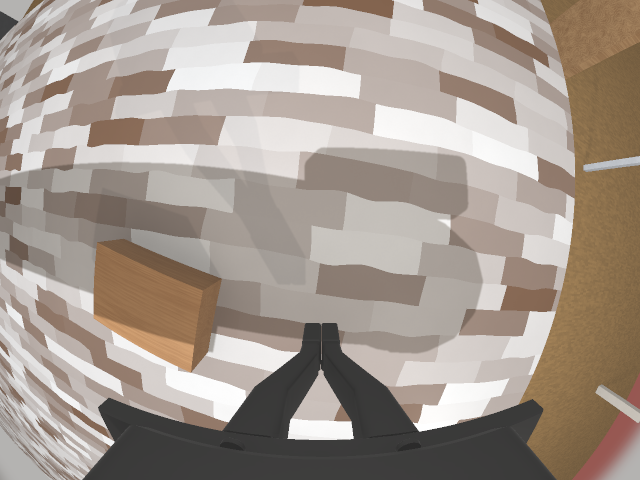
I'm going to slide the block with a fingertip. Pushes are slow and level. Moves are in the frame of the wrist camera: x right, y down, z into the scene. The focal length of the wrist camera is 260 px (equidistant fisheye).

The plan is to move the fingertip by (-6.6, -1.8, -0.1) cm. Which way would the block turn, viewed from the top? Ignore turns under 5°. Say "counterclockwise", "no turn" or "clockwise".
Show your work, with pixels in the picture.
The push goes from (321, 337) to (182, 293).
In the picture, it goes mostly left.
The center of mass is at (150, 301). Projected to the push's height, it's at (142, 305).
The push's line passes above the center of mass.
Pushing left, above the center of mass, turns it counterclockwise.
Answer: counterclockwise
